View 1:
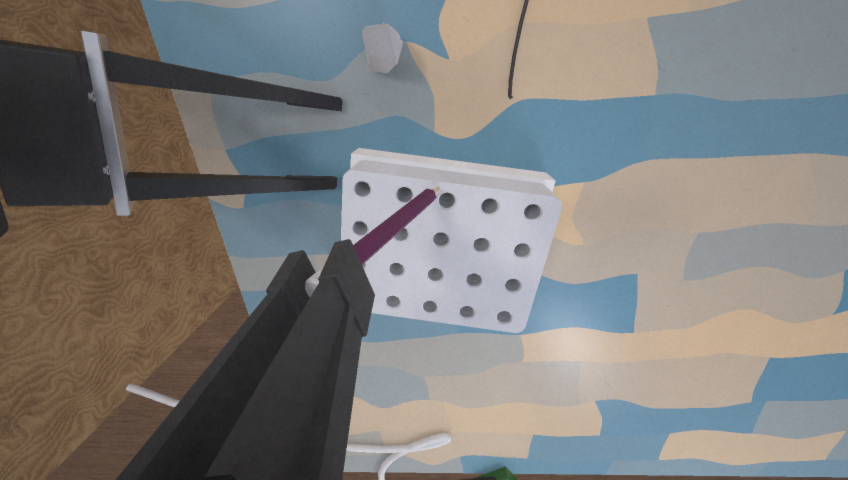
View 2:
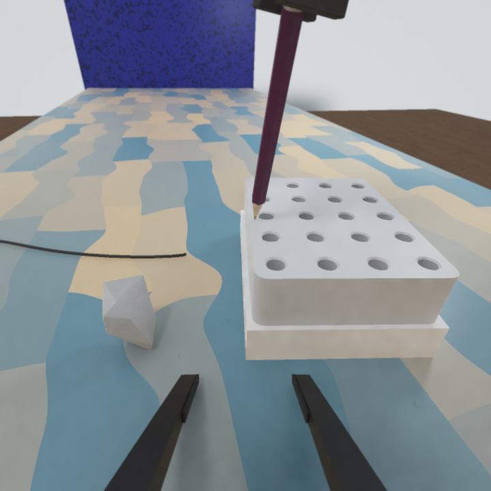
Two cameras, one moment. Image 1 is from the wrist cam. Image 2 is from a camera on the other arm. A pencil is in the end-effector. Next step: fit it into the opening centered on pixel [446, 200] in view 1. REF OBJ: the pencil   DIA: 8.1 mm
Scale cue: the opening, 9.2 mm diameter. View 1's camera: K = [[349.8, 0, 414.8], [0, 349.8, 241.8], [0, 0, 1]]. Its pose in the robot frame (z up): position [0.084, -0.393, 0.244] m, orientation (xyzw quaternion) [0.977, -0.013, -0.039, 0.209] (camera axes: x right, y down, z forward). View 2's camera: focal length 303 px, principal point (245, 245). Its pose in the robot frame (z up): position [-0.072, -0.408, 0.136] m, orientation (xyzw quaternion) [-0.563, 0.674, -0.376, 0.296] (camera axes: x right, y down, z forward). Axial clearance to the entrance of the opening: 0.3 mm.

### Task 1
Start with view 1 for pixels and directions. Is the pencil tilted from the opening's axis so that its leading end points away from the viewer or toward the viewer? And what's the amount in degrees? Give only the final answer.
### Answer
toward, 1 degree
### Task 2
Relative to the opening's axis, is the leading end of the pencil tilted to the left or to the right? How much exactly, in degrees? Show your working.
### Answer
Leading end at (439, 187)
50 mm back along its center line: (401, 218)
If it were straight, that would be at (438, 218)
The difference has a component of 37.0 px to the left
At about 2.29 px/mm, that's 37.0 / 2.29 = 16.2 mm
Its rear end leans asin(16.2 / 50) = 19° that way, so its leading end points to the right
Answer: right, 19 degrees
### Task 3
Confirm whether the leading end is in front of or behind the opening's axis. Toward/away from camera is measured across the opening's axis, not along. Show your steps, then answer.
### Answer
View 1: leading end at (439, 187), opening at (446, 200)
View 2: leading end at (254, 219), opening at (266, 215)
Let g be the gap along the axis, d the offset away from view 1's camera, and s the offset to the right in view 1
s ≈ -4.4 mm
In view 1 it looks -7.7 mm out along the axis: 0.3 g + 0.95 d + 0.03 s = -7.7
In view 2 it looks -2.7 mm out along the axis: 0.89 g + 0.13 d + 0.44 s = -2.7
Solving: g = 0.3 mm, d = -8.1 mm
Answer: in front
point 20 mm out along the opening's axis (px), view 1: (447, 212)
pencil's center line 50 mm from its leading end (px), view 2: (268, 144)
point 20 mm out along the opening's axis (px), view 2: (268, 183)
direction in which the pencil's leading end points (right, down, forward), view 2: [-0.10, 0.62, 0.78]
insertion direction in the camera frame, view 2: [-0.02, 0.84, 0.54]
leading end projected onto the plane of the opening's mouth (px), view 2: (254, 219)
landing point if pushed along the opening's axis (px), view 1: (439, 187)
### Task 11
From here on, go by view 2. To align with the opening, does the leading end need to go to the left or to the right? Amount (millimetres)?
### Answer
right, 6.6 mm
